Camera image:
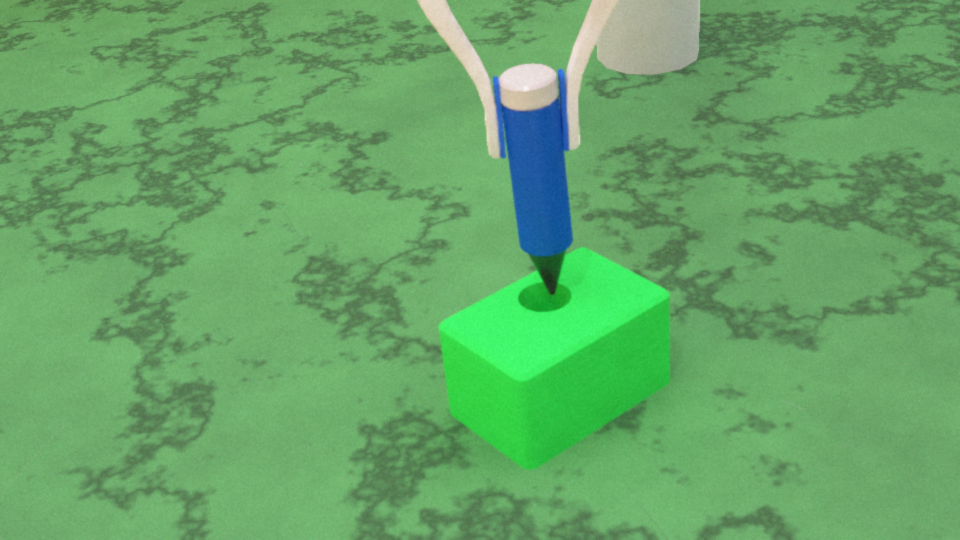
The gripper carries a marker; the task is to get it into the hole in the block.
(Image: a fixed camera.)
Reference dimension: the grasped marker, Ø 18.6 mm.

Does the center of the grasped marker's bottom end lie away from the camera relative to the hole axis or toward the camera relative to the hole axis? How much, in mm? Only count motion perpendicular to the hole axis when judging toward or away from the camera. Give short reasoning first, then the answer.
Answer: Lower end at [552, 293], hole at [544, 296]
Gap along the axis ≈ 0.2 mm
Pushed straight in, it lands at [552, 293]
Its miss has a component of 2.2 px away from the camera
Scale that way ≈ 1.57 px/mm
Offset = 2.2 / 1.57 = 1.4 mm
=> away, 1.4 mm
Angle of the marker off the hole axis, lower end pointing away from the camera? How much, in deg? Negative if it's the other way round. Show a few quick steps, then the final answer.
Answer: If it were straight, the marker would be seen about 56° from end-on
It's seen about 55° from end-on
Its rear end leans 56 - 55 = 1° toward the camera, so its lower end points away from the camera
=> 1
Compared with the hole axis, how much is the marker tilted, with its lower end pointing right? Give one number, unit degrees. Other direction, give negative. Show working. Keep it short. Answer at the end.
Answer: Lower end at [552, 293]
50 mm back along its center line: [538, 171]
If it were straight, that would be at [543, 169]
The difference has a component of 5.7 px left
At about 3.0 px/mm, that's 5.7 / 3.0 = 1.9 mm
Its rear end leans asin(1.9 / 50) = 2° that way, so its lower end points right
=> 2
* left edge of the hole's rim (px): [517, 298]
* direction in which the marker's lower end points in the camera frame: [0.13, 0.82, 0.55]
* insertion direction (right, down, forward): [0.09, 0.84, 0.54]
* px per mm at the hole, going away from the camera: 1.6
